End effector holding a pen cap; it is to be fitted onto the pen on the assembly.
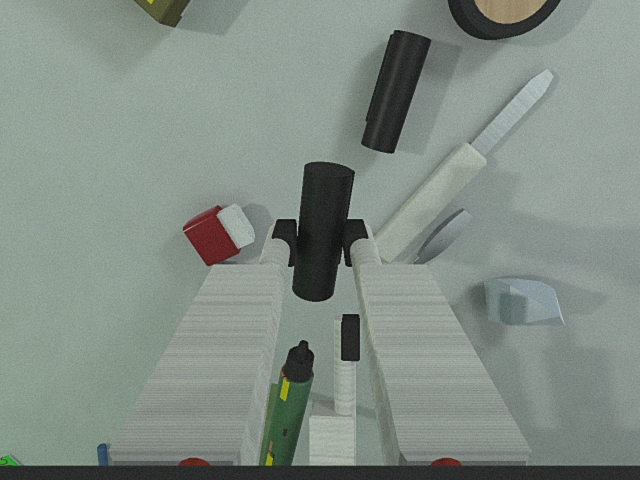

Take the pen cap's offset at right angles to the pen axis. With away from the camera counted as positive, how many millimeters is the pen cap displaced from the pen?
1.4 mm
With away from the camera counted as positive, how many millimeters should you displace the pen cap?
-1.4 mm
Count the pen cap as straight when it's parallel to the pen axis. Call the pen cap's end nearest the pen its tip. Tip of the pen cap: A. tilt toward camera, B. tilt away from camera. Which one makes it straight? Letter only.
A
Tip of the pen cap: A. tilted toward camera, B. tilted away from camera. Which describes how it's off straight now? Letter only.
B
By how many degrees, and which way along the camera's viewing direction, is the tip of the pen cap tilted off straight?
4° away from the camera
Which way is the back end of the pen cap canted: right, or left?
It's canted left.
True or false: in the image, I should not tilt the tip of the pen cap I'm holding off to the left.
False
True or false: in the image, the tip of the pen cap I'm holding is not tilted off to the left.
True
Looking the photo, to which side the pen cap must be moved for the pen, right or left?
Right
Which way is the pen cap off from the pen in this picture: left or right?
left
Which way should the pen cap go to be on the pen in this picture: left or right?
right
